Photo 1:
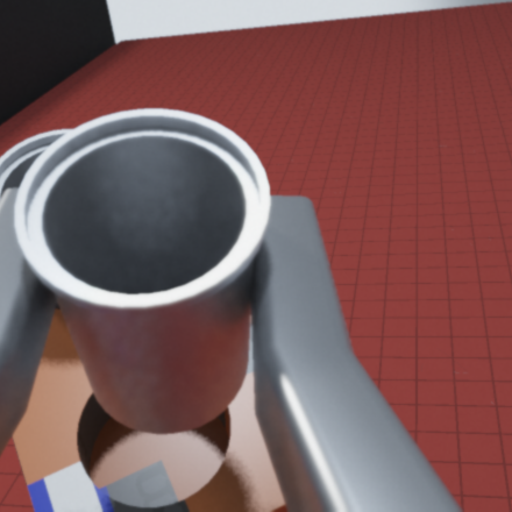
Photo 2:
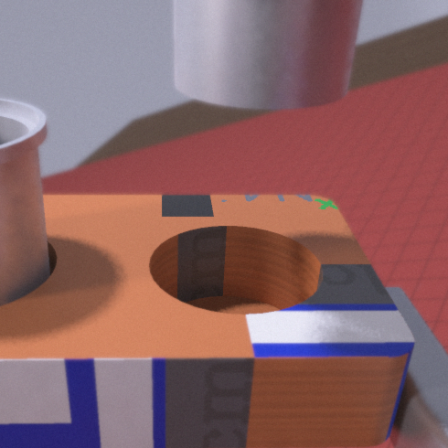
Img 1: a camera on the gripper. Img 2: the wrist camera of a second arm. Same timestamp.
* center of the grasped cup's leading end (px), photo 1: (168, 356)
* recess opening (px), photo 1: (154, 427)
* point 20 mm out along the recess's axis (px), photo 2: (243, 143)
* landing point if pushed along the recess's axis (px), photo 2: (246, 252)
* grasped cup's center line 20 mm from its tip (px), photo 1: (157, 283)
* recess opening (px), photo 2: (235, 264)

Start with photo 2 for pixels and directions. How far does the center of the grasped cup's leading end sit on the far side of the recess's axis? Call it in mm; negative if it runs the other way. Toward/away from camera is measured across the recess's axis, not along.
4.3
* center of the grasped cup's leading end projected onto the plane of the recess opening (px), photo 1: (180, 429)
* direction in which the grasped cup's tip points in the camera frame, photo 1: [0.00, 0.65, 0.76]
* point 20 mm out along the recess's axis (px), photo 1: (143, 376)
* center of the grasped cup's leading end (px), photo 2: (259, 85)
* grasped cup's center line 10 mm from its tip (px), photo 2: (265, 9)

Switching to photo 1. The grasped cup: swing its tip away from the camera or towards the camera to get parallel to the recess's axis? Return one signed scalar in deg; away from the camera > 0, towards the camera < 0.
0
